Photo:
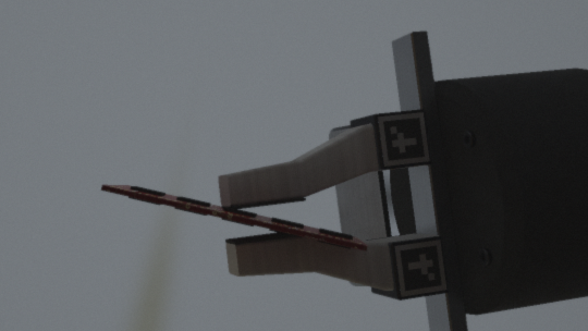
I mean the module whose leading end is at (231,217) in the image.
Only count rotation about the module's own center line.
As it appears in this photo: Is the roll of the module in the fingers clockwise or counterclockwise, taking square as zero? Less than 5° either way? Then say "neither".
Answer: Clockwise
